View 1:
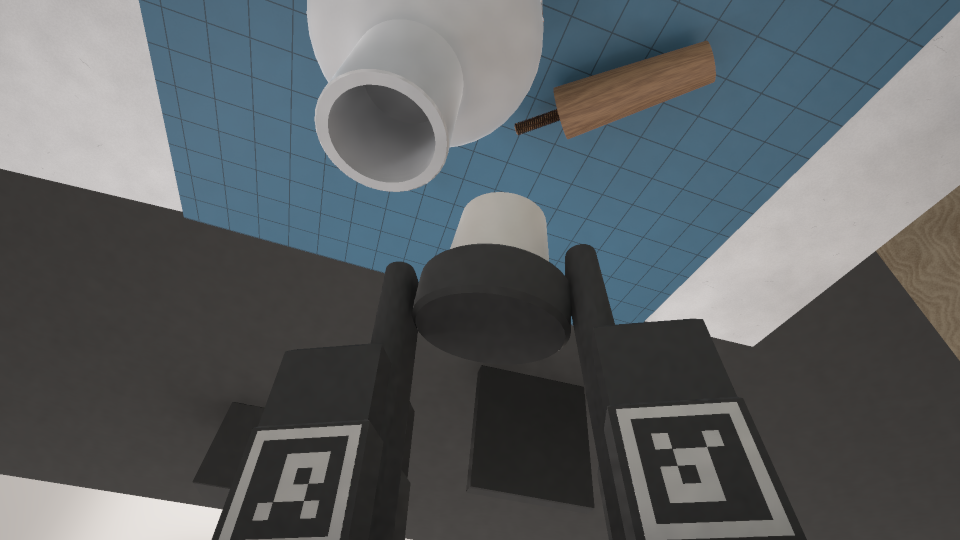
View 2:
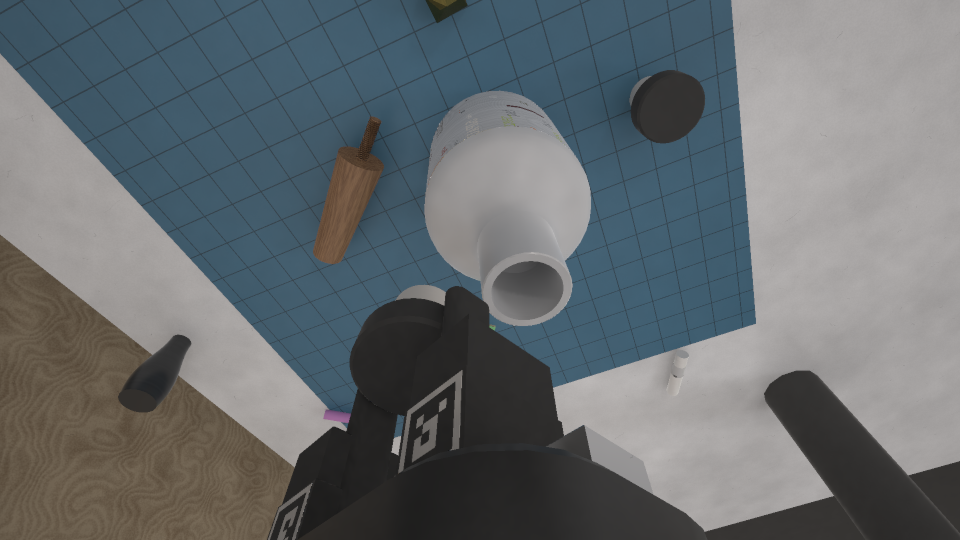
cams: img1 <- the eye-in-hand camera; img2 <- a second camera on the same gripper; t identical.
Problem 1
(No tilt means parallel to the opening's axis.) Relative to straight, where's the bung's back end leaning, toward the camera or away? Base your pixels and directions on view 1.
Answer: It's leaning away from the camera.
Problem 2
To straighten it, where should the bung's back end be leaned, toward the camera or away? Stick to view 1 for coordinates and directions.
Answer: It should be leaned toward the camera.
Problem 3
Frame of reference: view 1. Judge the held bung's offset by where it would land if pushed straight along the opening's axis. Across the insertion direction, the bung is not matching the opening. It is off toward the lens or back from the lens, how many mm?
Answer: Back from the lens, 11.0 mm.
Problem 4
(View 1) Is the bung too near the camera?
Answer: No
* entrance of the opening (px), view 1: (381, 137)
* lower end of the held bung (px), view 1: (503, 222)
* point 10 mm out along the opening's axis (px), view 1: (370, 164)
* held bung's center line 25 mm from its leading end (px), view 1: (491, 316)
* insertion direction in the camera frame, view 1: [0.08, -0.72, 0.69]
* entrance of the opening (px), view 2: (527, 291)
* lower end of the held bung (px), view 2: (425, 313)
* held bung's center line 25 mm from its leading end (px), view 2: (413, 362)
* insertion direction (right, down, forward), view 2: [-0.05, -0.55, 0.83]
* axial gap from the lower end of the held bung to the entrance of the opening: 4.2 mm
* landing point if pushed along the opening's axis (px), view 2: (425, 304)
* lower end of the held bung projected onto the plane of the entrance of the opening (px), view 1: (504, 211)
